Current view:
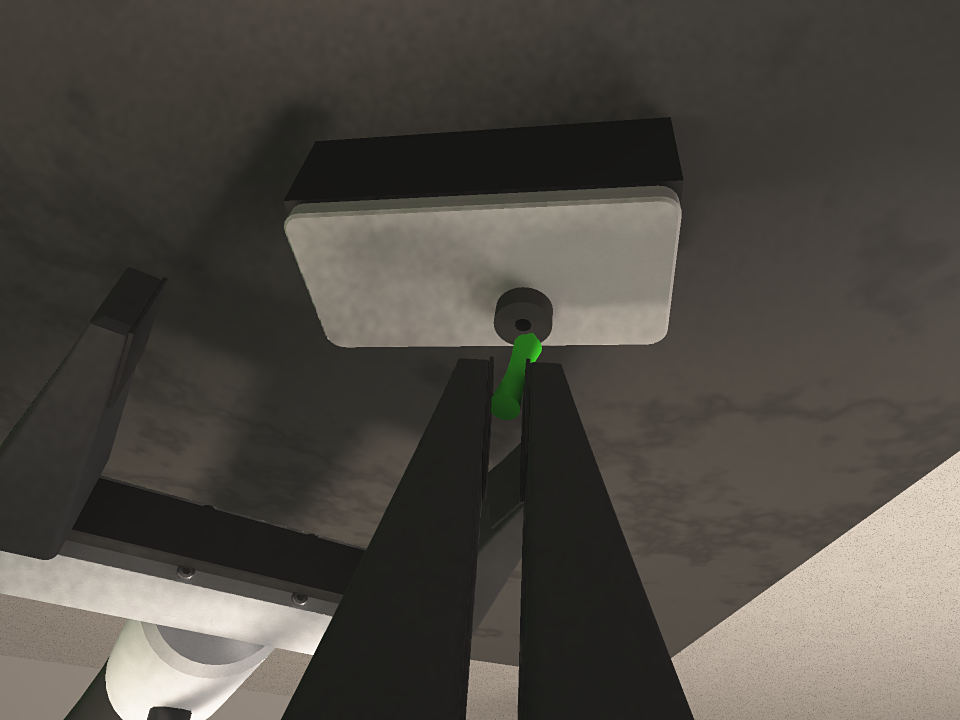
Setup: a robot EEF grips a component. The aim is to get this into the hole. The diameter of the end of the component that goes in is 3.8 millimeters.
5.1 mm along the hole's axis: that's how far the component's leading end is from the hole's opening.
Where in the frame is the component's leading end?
(531, 335)
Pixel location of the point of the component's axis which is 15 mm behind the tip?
(518, 368)
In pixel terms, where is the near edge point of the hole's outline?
(523, 319)
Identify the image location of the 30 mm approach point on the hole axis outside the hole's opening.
(514, 413)
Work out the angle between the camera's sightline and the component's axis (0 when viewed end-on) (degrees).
33
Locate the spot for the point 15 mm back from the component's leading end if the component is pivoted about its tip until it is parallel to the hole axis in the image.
(528, 378)
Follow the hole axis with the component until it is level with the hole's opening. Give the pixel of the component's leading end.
(533, 322)
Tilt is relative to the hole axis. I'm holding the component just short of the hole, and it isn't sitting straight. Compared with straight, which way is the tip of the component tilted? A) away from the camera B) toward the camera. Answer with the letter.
A
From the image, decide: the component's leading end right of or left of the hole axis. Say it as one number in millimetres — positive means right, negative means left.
3
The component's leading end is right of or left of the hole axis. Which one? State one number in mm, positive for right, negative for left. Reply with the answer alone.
3
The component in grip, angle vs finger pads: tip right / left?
Right
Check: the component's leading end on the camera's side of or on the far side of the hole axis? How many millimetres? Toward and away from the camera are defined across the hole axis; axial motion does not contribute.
1 mm to the camera's side
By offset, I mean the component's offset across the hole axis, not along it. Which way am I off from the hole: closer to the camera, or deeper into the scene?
Closer to the camera.
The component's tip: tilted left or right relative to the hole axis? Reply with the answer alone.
Right
